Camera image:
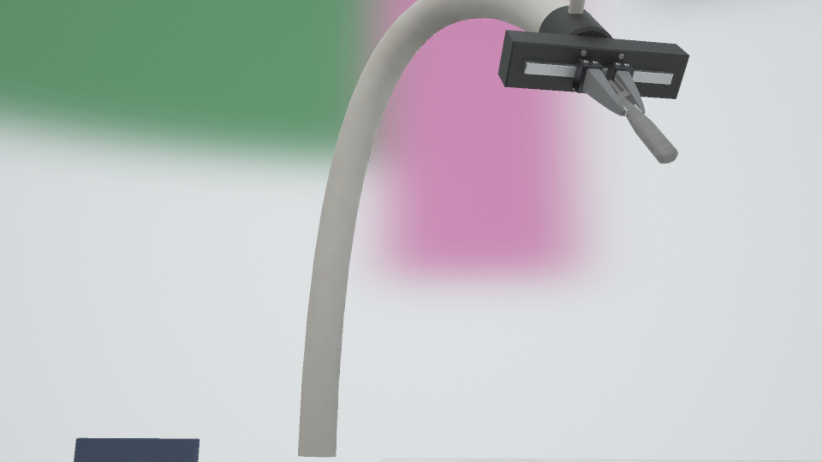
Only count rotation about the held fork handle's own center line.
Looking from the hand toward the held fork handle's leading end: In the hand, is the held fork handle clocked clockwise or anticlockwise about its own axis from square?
clockwise

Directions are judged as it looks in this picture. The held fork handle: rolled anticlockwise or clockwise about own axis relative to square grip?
anticlockwise

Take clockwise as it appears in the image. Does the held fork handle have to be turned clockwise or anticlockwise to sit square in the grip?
clockwise

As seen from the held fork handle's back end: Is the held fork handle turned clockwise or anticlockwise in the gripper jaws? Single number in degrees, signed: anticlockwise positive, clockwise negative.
-29
